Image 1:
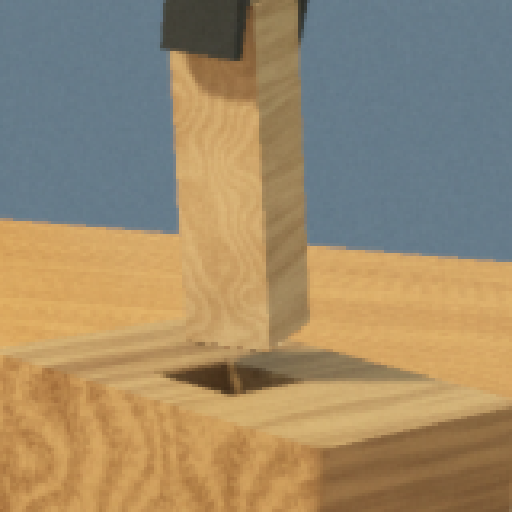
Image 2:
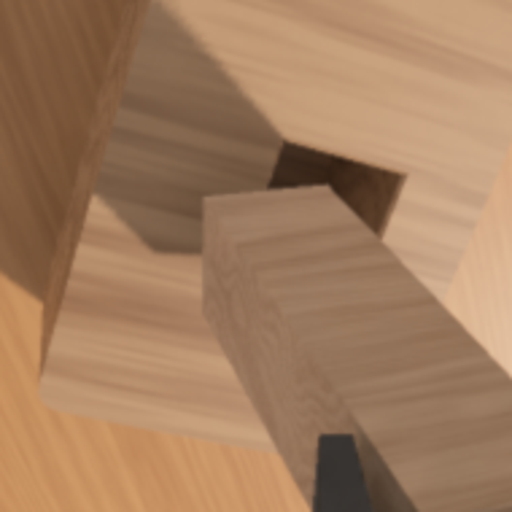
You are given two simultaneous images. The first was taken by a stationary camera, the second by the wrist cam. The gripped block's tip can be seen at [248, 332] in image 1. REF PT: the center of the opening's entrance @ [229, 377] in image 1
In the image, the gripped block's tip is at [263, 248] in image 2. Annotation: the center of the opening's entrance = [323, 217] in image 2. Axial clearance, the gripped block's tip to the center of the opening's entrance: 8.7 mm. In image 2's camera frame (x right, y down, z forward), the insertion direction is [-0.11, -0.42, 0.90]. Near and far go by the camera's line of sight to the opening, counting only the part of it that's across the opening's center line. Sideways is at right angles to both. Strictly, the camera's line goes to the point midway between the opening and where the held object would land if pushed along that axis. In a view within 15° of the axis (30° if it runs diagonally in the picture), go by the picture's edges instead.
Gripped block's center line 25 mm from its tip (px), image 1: [243, 237]
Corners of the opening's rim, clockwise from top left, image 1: [158, 373], [228, 361], [300, 381], [230, 394]
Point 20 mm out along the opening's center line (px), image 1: [234, 298]
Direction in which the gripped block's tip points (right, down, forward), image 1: [0.05, 0.93, 0.37]
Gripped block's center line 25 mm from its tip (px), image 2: [312, 315]
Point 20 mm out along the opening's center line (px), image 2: [350, 261]
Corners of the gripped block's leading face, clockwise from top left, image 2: [203, 195], [325, 184], [317, 295], [201, 310]
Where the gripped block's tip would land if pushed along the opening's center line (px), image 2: [254, 229]
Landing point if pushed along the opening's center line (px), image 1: [246, 366]

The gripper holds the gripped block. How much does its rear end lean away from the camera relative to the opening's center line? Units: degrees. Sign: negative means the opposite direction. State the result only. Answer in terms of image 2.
6

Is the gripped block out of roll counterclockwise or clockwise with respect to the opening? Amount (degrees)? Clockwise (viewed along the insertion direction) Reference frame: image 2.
17° counterclockwise

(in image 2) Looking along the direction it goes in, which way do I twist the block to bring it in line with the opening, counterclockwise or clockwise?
Twist it 17° clockwise.

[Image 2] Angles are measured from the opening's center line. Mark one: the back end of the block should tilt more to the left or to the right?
left

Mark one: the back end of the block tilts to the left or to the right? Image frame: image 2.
right

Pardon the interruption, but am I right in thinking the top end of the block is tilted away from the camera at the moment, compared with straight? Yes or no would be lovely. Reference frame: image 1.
No

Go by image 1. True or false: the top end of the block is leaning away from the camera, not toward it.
False
